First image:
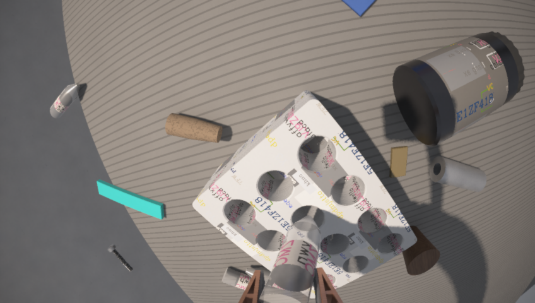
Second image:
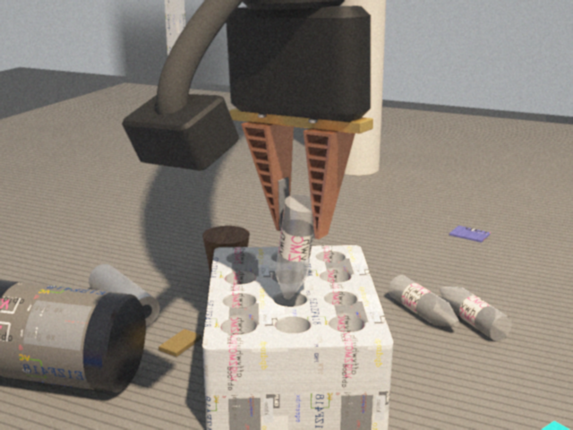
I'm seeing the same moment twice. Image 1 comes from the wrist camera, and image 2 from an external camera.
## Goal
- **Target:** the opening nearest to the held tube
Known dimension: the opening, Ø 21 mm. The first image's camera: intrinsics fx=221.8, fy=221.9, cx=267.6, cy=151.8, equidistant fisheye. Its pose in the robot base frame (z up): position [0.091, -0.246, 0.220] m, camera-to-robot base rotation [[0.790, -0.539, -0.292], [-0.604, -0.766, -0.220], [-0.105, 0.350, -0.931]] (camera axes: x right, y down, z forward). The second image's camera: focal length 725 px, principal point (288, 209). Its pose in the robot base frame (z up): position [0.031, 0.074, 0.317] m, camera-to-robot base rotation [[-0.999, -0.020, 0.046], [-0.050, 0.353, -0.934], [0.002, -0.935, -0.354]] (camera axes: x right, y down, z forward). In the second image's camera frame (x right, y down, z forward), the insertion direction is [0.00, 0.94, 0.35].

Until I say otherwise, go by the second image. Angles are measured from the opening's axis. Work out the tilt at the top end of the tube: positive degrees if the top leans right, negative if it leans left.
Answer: +7°
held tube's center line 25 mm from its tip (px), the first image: (301, 244)

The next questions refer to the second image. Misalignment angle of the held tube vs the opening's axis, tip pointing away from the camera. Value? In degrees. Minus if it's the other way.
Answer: 10

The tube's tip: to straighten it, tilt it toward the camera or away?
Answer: Toward, by 10°.
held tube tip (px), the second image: (287, 296)
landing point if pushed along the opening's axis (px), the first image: (308, 216)
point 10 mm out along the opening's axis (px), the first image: (308, 229)
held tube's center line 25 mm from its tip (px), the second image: (292, 263)

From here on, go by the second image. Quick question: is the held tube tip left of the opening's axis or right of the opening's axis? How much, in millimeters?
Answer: 1.5 mm left

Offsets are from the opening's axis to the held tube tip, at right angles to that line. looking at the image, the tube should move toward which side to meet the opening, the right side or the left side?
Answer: the right side
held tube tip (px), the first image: (308, 218)
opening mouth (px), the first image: (308, 219)
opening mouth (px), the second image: (290, 298)
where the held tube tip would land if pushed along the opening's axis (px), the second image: (287, 299)

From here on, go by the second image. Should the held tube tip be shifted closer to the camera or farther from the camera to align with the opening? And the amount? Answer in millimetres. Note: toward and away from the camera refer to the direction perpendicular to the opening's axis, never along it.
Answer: 1.7 mm farther
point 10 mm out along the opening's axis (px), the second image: (290, 283)

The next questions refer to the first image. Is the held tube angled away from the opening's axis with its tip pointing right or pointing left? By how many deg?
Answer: 11° right

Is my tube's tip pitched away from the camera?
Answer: Yes.

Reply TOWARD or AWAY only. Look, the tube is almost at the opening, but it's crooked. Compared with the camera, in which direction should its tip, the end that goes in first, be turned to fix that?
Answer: TOWARD
